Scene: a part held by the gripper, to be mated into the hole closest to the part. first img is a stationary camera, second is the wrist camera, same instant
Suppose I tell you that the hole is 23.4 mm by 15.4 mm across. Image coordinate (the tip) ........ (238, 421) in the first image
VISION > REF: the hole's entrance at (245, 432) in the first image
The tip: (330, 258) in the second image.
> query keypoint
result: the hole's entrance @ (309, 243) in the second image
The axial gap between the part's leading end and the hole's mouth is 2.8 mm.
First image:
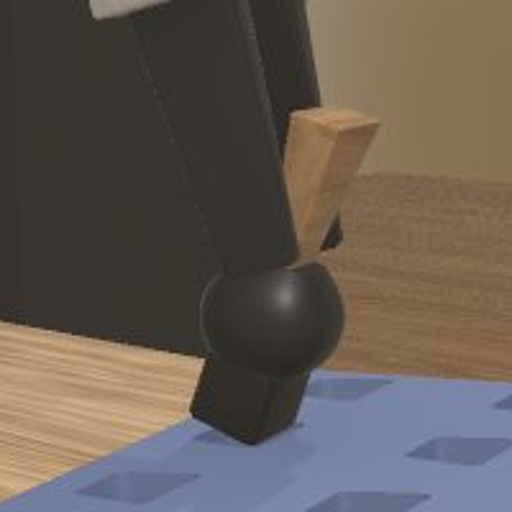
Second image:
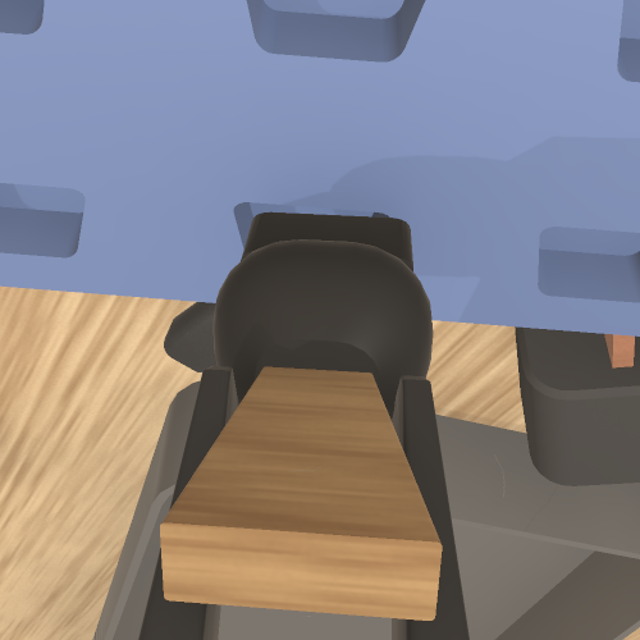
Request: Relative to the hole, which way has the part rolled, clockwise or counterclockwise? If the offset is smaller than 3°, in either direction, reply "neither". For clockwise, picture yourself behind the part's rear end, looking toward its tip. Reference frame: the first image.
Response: counterclockwise

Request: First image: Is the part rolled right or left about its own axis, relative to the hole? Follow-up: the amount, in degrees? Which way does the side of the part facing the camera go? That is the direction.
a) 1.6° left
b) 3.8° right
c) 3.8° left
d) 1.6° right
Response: b

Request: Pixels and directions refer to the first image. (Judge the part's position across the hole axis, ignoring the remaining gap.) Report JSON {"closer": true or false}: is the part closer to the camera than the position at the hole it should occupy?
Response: {"closer": true}

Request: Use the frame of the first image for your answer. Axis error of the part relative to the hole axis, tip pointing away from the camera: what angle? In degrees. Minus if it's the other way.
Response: 5.6

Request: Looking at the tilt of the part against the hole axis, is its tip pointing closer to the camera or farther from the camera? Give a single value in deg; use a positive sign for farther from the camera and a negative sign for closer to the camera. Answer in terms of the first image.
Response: 5.6

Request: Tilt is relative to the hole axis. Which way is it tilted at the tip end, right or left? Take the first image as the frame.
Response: left

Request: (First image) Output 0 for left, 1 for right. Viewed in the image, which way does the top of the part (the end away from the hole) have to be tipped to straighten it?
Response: 0

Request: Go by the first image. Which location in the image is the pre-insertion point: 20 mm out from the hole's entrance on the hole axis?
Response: (243, 327)

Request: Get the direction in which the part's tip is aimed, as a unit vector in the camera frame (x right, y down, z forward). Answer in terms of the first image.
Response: [-0.27, 0.92, 0.27]

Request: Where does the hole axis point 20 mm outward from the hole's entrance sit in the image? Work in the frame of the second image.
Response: (303, 350)

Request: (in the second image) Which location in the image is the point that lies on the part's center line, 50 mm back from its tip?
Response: (306, 495)

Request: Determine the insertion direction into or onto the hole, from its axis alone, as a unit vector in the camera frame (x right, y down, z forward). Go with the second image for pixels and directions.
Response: [0.05, -0.67, 0.74]

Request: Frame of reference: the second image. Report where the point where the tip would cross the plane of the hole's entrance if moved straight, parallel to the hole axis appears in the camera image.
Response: (330, 244)

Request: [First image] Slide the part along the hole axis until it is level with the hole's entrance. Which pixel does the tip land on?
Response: (238, 436)

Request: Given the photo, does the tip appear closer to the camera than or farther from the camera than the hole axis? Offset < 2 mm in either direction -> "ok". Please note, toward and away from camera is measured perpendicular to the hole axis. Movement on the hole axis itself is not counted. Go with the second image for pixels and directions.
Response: ok
